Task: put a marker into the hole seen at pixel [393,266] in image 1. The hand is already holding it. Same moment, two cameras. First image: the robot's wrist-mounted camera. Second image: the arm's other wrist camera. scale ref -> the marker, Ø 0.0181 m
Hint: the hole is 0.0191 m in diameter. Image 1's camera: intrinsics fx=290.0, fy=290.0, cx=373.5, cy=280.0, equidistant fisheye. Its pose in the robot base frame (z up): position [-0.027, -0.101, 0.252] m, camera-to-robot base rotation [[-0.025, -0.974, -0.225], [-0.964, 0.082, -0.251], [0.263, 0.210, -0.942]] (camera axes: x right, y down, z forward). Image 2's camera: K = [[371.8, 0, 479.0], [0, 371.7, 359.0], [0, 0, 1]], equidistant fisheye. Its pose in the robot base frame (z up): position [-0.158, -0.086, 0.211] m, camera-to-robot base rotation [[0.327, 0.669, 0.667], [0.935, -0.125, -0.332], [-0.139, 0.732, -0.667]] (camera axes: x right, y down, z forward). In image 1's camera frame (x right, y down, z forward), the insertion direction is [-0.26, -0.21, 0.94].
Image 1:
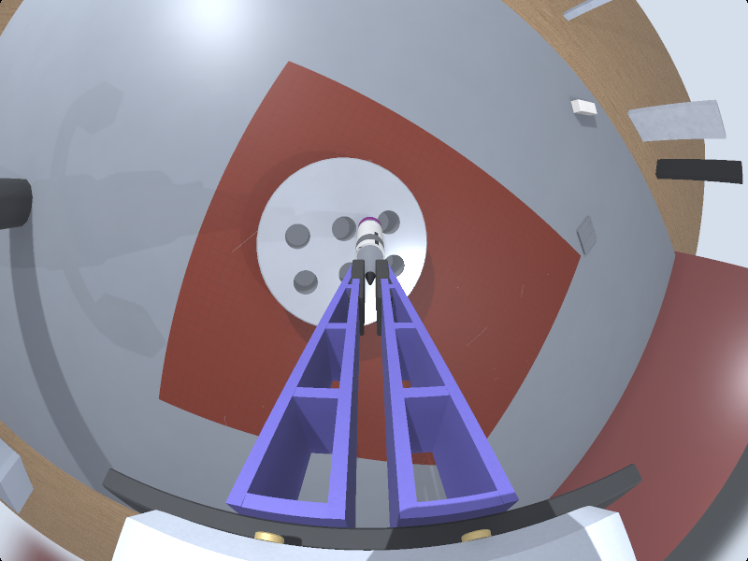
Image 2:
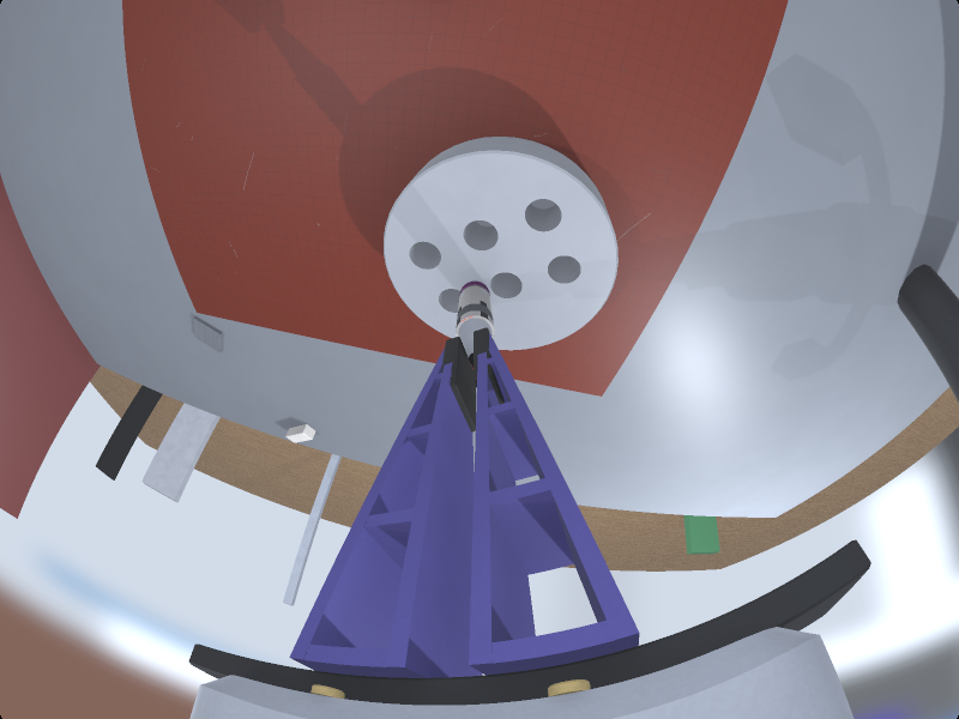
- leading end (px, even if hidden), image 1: (369, 227)
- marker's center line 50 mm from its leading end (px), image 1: (370, 252)
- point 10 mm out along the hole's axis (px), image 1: (397, 268)
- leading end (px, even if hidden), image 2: (474, 294)
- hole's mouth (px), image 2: (425, 255)
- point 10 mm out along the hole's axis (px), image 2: (420, 265)
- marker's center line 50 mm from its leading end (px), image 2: (475, 327)
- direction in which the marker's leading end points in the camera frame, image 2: [-0.01, -0.47, 0.88]
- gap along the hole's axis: 3.1 mm
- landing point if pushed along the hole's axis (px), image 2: (475, 291)
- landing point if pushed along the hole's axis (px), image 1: (368, 227)

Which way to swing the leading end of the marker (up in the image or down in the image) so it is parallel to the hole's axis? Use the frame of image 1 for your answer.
down

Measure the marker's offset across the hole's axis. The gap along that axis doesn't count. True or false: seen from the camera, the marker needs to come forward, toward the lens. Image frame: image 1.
False

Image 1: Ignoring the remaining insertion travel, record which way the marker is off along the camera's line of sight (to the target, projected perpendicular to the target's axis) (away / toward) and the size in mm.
Toward, 30.4 mm

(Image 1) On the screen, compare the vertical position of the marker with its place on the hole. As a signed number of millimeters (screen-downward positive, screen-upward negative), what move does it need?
+22.6 mm

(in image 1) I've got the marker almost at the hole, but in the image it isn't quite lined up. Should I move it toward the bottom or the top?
bottom

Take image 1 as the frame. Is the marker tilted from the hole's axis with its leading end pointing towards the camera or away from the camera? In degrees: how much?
away, 8°

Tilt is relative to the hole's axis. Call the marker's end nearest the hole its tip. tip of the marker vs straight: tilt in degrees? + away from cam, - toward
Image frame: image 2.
+21°

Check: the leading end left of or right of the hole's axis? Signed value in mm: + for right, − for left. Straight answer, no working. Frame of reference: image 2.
+35.5

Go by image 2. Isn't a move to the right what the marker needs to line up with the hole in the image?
No
